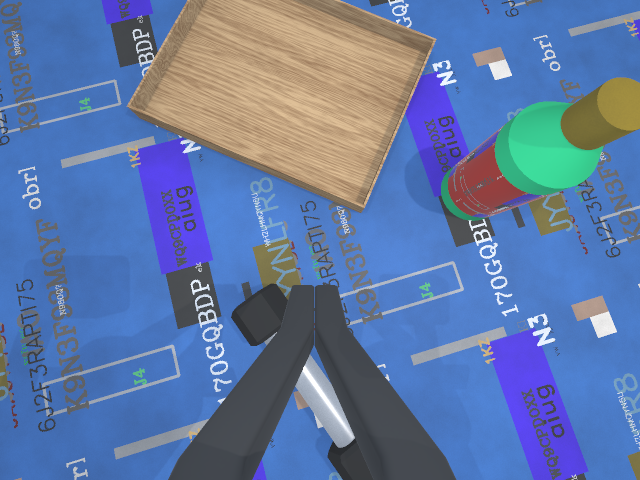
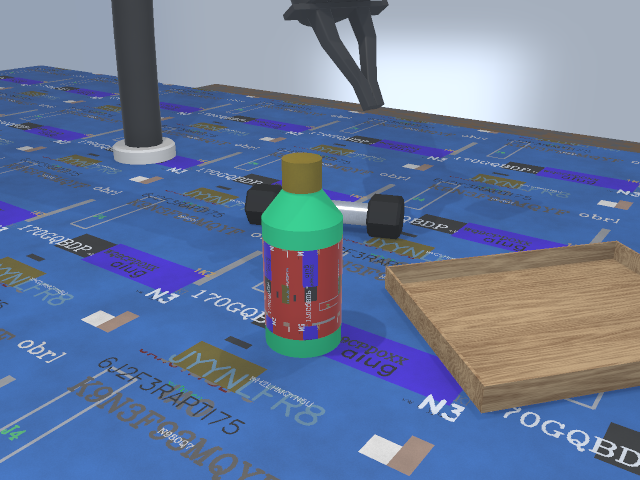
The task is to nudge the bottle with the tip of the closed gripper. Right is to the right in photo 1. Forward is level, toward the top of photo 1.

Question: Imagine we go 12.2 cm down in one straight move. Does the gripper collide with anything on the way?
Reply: No.
